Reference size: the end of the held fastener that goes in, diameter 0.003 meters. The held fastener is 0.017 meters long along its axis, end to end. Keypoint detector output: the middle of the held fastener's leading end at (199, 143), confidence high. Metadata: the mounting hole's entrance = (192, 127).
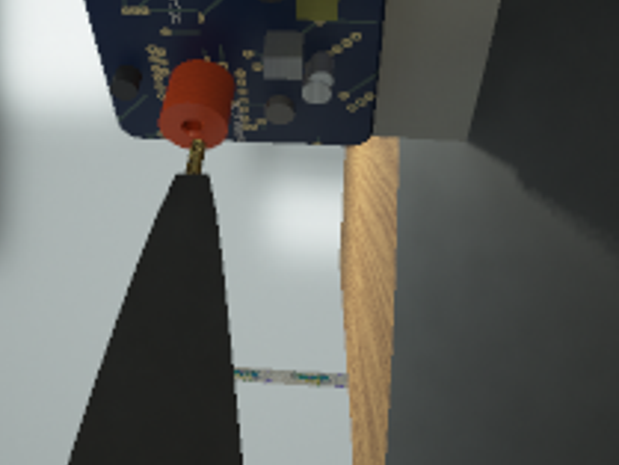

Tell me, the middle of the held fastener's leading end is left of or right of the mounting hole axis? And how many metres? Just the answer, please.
Right, 0.002 m
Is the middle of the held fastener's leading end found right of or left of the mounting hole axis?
Right
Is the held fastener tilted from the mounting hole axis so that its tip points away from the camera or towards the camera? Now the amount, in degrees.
Unclear from this view: somewhere between 4.0° towards and 26.0° away. I'd look again from closer, or from another side.
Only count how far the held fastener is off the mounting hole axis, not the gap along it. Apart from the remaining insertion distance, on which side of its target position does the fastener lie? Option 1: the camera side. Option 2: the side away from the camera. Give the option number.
2
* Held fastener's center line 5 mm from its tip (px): (194, 164)
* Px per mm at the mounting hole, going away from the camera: 3.6
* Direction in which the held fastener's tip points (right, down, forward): [0.10, -0.80, 0.59]
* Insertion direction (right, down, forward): [0.09, -0.80, 0.59]
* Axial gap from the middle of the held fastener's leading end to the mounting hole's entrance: 0.000 m
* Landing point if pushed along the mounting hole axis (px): (199, 143)
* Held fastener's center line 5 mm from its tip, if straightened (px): (194, 164)
